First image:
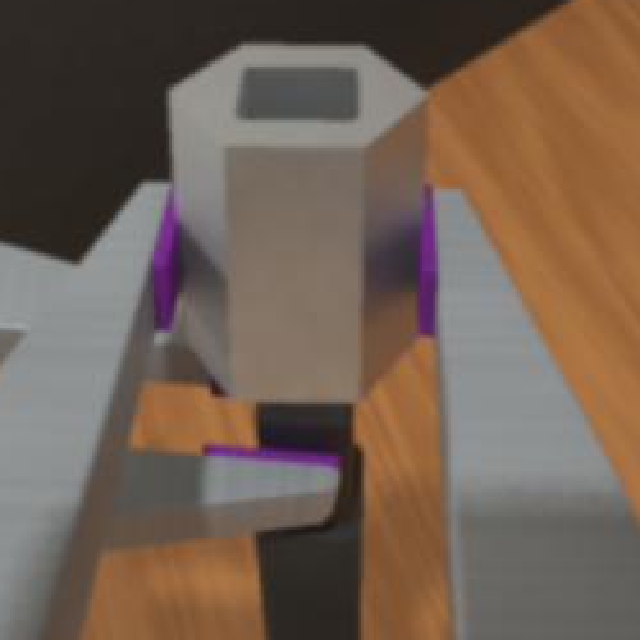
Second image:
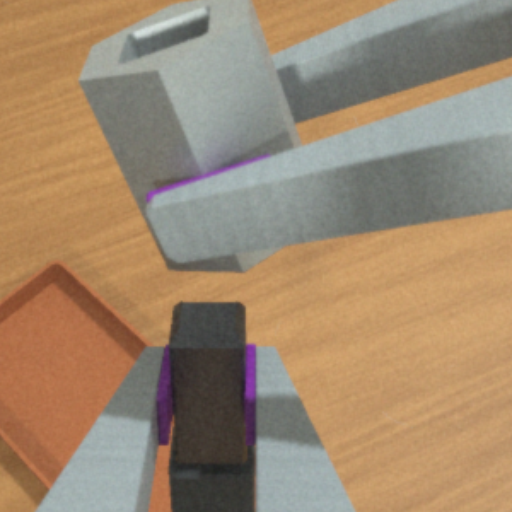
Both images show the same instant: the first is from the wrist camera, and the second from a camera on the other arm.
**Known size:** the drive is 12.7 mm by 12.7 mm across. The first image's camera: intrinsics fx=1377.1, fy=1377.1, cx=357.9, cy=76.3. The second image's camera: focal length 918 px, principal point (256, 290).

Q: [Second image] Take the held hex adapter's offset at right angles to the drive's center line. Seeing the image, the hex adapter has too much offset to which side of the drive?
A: The right
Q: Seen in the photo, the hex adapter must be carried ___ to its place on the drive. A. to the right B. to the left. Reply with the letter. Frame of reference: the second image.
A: B
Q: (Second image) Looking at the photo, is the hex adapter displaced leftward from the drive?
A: No
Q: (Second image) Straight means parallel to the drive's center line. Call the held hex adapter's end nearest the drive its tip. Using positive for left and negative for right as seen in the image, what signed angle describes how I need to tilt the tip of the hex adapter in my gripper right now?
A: 19.2°
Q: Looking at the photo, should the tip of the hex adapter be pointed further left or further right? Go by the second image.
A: It should be pointed further left.
